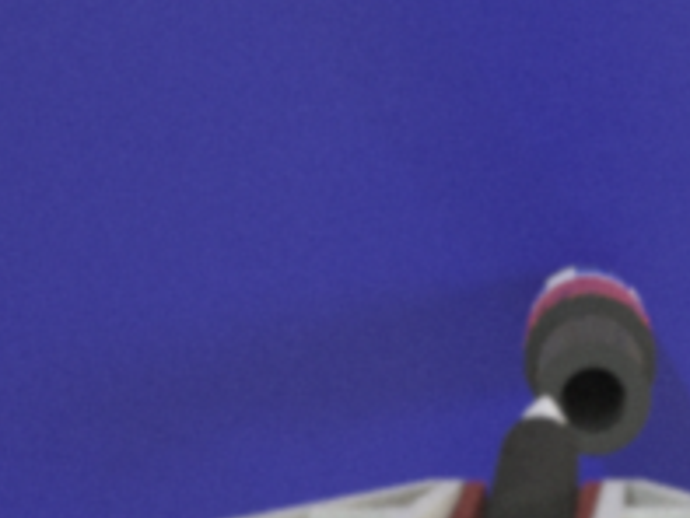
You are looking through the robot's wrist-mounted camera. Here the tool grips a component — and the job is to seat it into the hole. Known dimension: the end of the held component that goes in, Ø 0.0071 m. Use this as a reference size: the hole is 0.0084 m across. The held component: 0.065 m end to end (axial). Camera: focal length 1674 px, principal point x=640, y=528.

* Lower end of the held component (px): x=545, y=403
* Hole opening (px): x=593, y=400
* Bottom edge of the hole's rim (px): x=593, y=433
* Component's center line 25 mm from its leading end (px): x=541, y=442
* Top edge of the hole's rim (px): x=593, y=366
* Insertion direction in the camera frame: [-0.04, -0.23, 0.97]
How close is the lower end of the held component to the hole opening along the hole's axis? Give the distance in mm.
Hard to tell from nearly end-on: roughly 11 to 32 mm. A look from the side would settle it.
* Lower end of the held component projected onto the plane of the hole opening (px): x=547, y=383
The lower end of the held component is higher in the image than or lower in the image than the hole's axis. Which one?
Higher
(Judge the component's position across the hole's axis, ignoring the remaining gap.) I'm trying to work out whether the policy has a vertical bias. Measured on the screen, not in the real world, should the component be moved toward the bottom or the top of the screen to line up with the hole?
Bottom
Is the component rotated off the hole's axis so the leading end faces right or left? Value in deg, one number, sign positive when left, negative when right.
-0.1
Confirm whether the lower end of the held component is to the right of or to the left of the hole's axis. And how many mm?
Left, 5.6 mm
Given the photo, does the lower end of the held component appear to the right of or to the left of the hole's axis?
Left
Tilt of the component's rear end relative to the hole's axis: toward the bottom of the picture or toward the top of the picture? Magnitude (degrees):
0.0 degrees
